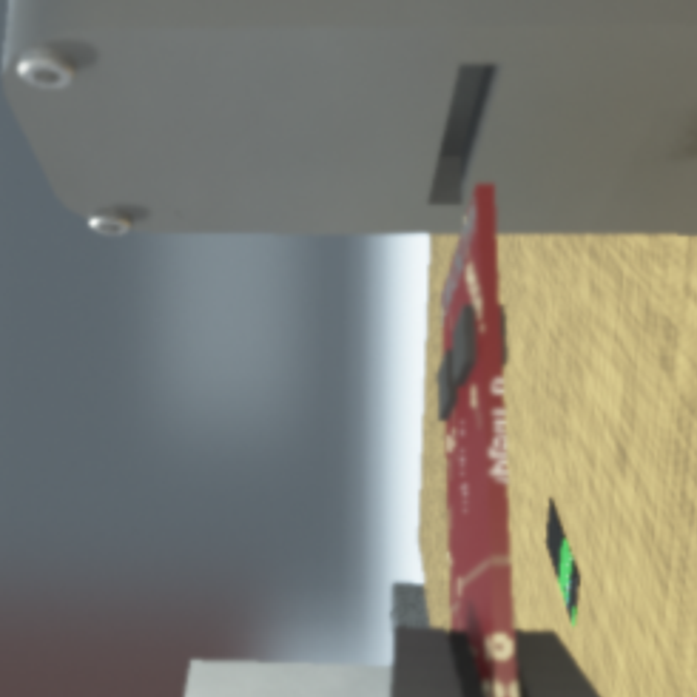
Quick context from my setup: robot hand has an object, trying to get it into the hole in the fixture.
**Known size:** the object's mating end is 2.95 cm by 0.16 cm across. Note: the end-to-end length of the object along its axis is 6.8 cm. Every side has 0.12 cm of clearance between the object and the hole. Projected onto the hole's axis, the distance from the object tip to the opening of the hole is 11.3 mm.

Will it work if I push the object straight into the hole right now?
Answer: Yes. It's lined up and straight, so guide it straight in.
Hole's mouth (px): (460, 142)
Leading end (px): (464, 244)
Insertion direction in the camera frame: [0.03, -0.95, 0.31]
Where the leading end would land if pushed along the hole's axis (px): (461, 140)
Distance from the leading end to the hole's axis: 0.6 mm
